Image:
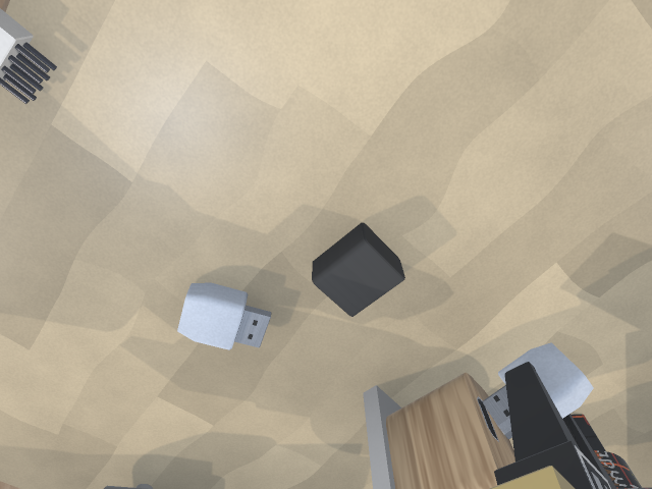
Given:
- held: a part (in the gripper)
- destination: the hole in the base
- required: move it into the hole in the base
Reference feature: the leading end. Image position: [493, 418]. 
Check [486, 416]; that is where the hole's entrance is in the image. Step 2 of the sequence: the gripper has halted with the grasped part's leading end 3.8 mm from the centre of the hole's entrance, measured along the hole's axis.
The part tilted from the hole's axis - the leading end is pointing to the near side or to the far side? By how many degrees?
9° to the near side

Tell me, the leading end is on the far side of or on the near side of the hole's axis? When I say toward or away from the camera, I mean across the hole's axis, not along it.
Near side

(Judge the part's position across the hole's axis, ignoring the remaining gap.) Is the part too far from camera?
No

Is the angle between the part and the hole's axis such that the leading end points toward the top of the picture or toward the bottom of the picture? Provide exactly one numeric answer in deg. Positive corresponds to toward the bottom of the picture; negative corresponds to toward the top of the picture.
6

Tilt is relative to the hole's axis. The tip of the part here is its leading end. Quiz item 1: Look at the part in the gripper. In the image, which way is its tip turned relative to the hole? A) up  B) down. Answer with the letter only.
B

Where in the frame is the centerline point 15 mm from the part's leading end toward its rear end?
[535, 389]

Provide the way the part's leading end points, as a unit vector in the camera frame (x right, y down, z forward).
[-0.78, 0.61, 0.13]

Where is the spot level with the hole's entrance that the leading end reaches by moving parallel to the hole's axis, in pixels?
[482, 423]
